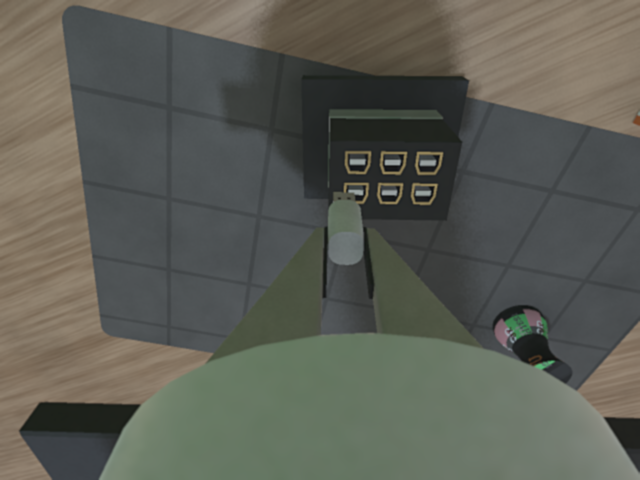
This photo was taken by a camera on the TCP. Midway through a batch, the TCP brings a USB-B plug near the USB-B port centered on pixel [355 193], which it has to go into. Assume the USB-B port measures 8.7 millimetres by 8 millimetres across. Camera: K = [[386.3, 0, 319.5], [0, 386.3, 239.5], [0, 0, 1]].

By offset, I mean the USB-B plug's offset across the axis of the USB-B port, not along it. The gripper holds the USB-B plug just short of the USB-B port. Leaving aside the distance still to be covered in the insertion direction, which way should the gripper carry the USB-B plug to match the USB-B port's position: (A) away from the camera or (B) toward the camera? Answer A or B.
A
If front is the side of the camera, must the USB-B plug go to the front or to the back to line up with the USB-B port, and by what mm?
To the back, 7 mm.
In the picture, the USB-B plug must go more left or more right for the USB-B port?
More right
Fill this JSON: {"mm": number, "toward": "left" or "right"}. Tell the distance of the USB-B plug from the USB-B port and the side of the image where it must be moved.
{"mm": 5, "toward": "right"}
